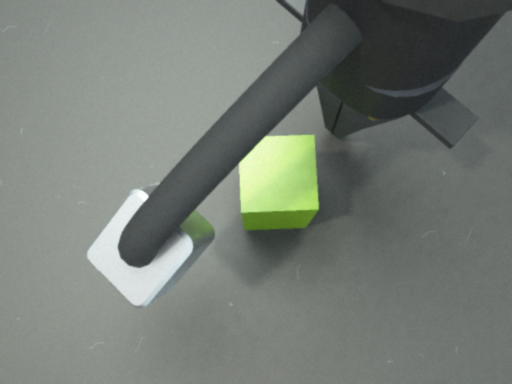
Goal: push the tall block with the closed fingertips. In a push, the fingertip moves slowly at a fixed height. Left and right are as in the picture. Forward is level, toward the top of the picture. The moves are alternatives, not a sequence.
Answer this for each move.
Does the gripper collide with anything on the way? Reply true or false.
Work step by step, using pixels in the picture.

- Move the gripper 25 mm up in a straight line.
Path of the gripper's tip: (335, 129) to (342, 116)
Height above the table: 5 mm to 30 mm
Nothing is in the way.
Answer: false

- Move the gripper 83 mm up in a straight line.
Path of the gripper's tip: (335, 129) to (360, 77)
Height above the table: 5 mm to 88 mm
Nothing is in the way.
Answer: false
